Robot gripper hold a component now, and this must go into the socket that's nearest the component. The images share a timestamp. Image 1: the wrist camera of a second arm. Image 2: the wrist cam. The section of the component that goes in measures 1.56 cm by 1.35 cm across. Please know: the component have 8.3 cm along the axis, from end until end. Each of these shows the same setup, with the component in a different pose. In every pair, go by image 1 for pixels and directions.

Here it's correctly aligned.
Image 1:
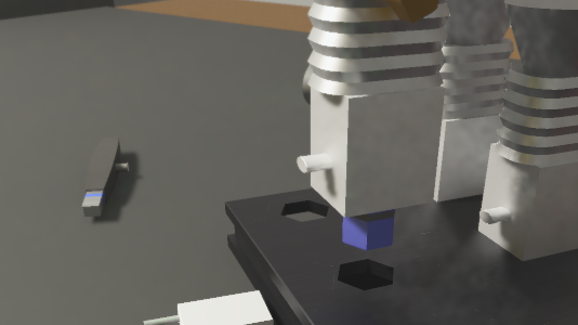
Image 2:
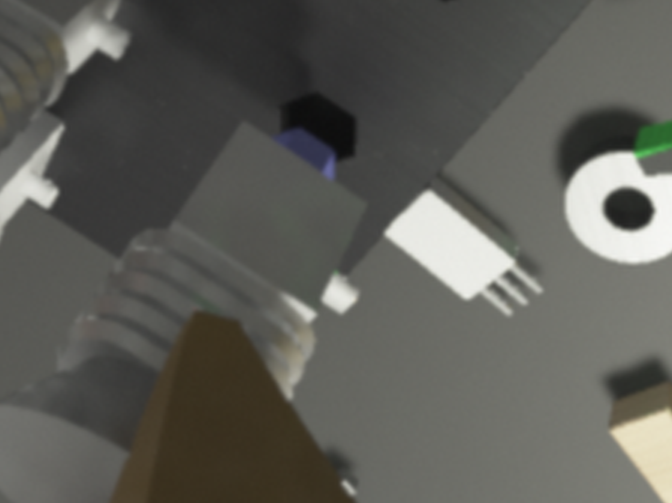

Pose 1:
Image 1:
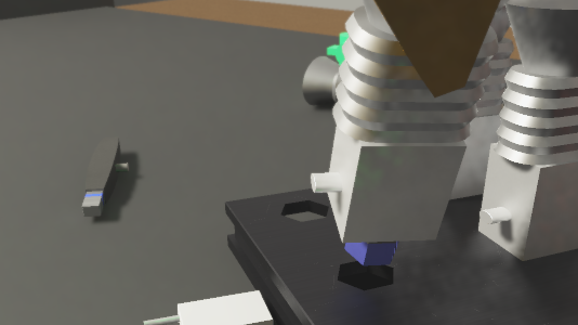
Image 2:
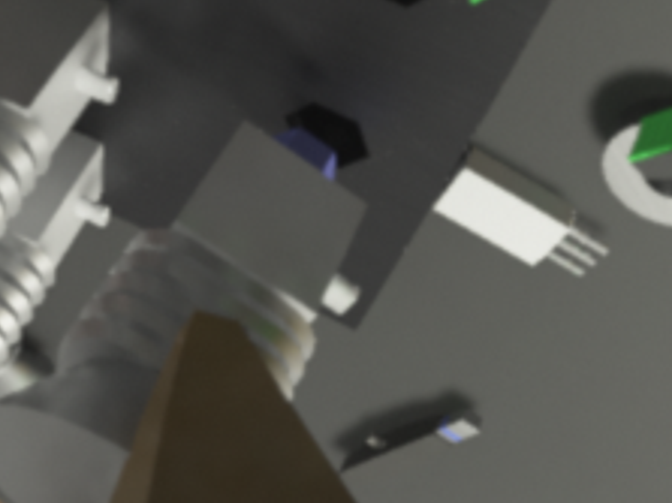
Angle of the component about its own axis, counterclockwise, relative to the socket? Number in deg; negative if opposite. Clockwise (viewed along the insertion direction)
-12
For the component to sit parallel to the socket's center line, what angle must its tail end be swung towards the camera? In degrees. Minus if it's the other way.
-14
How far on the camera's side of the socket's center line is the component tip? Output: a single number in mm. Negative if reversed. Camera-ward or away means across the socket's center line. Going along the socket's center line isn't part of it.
-3
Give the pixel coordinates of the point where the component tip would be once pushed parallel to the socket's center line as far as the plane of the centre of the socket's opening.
(369, 268)
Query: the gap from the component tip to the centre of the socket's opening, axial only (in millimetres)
6

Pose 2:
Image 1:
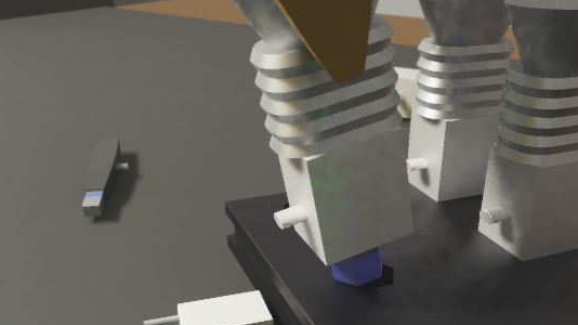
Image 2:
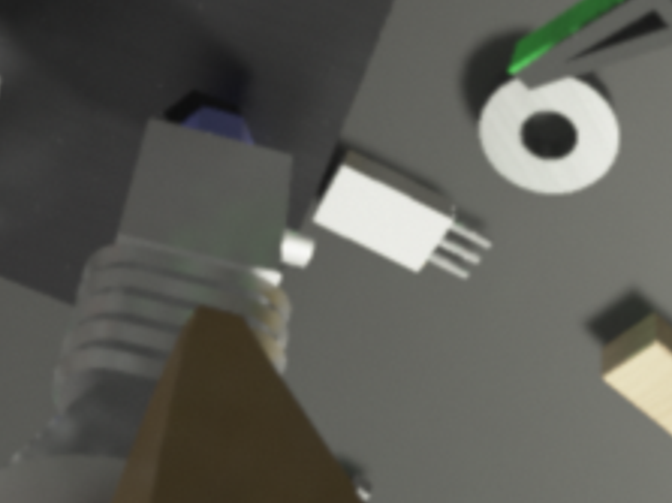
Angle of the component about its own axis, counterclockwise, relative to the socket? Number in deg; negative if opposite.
0
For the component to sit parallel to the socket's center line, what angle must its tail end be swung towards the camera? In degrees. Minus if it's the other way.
-6
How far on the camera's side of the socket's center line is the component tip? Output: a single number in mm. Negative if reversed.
+1
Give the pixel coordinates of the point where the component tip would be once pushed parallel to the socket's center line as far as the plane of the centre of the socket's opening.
(358, 275)
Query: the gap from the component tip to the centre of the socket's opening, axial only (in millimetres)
2

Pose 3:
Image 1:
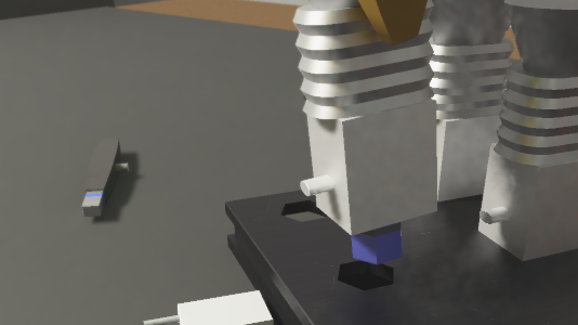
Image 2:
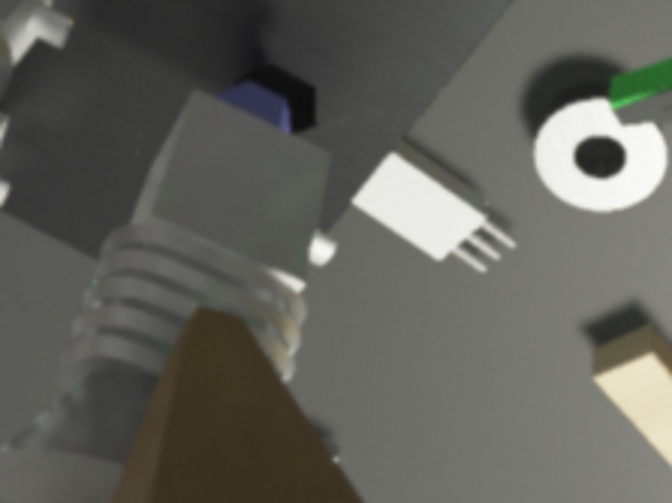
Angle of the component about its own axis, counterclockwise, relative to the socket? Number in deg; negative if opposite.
0
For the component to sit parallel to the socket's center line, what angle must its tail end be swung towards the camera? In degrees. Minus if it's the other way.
0
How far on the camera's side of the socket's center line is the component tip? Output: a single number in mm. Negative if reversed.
-1
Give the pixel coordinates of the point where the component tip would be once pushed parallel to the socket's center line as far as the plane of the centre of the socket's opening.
(376, 272)
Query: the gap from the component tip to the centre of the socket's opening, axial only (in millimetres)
7
